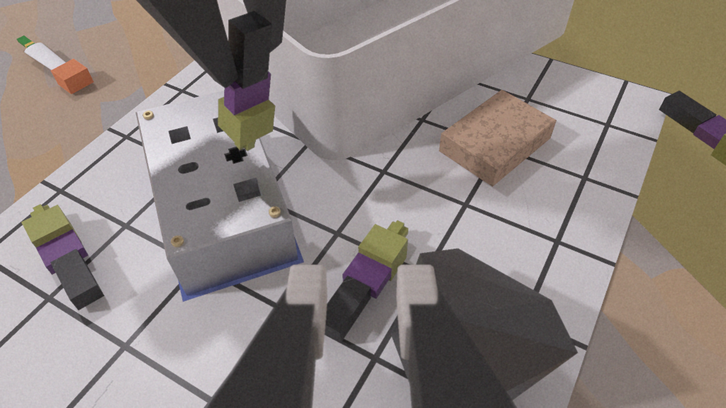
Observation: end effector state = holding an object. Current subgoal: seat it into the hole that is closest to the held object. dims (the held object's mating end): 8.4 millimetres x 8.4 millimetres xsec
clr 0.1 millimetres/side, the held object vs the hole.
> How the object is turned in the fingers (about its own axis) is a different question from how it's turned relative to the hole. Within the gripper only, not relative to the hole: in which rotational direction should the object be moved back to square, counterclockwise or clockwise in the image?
Counterclockwise
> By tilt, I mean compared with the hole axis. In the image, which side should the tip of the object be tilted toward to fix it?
Right
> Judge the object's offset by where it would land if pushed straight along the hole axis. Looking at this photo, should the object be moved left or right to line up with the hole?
It should be moved left.
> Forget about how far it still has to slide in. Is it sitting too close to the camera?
Yes
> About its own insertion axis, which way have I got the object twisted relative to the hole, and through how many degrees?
Counterclockwise, through 22 degrees.
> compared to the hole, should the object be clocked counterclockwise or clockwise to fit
clockwise
